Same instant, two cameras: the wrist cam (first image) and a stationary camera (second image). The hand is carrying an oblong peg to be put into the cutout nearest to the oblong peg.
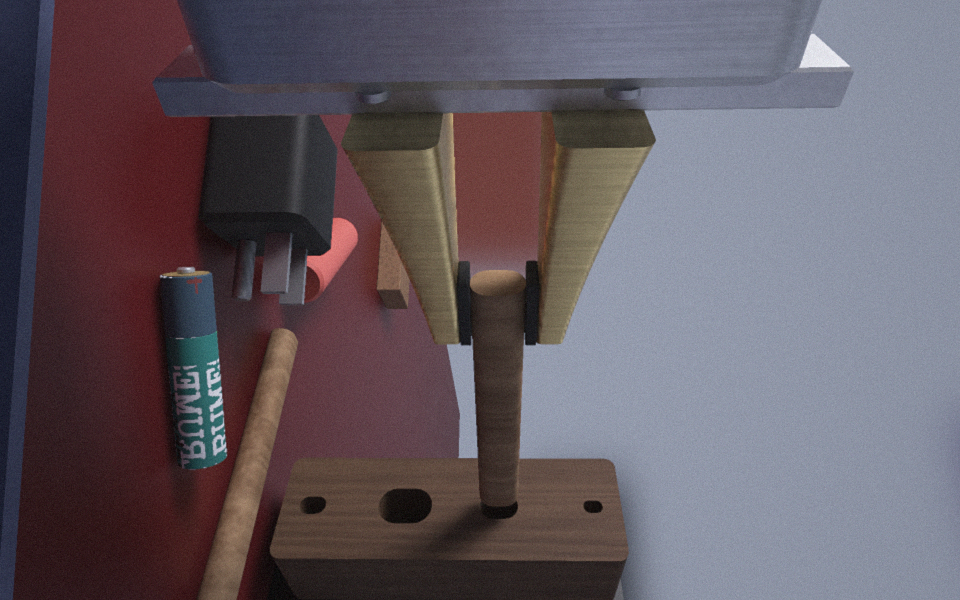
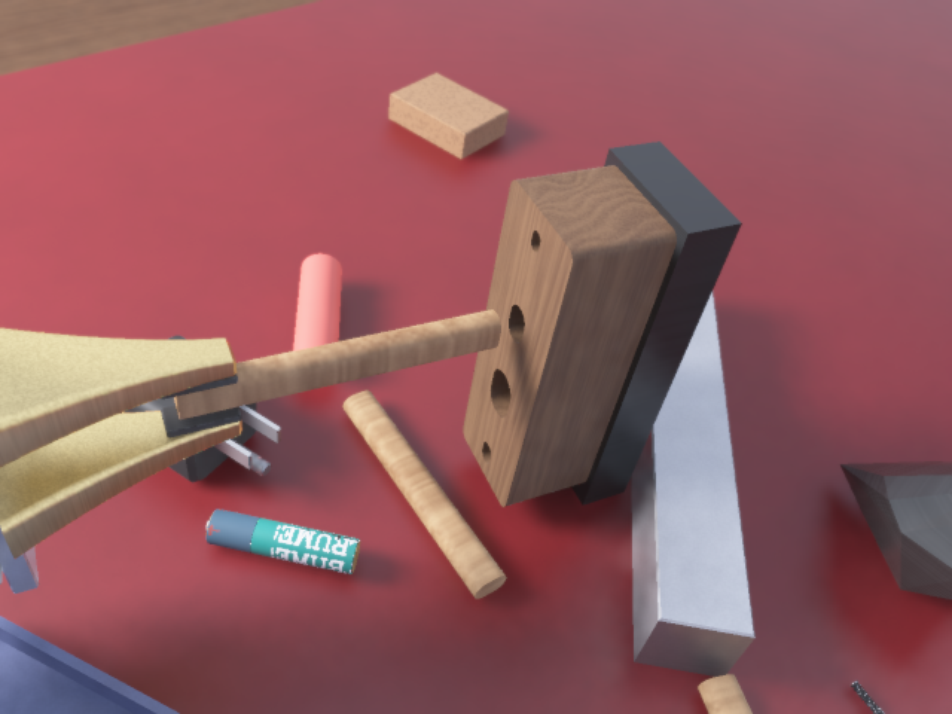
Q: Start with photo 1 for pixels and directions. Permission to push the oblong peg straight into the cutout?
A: Yes. It's lined up and straight, so guide it straight in.
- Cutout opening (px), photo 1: (498, 506)
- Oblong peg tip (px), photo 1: (498, 493)
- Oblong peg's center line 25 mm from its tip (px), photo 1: (498, 445)
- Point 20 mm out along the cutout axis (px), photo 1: (498, 470)
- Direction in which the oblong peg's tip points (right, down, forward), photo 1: [0.02, 0.73, 0.68]
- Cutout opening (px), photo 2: (516, 324)
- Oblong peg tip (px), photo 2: (493, 328)
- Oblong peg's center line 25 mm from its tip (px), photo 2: (406, 347)
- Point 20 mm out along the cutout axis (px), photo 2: (449, 338)
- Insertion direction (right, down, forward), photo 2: [0.90, -0.21, 0.38]
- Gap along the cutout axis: 6.9 mm
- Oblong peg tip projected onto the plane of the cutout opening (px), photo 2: (516, 323)
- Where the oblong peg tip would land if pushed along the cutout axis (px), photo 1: (498, 505)
